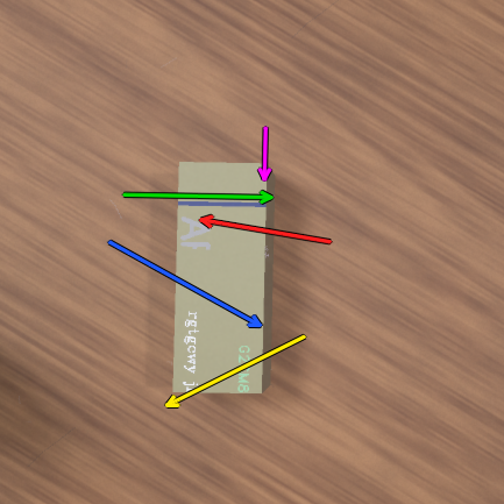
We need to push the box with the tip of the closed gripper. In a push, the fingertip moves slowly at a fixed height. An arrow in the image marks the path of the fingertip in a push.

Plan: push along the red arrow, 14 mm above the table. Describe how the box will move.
It slides, and turns counterclockwise by about 40° (seen from above).
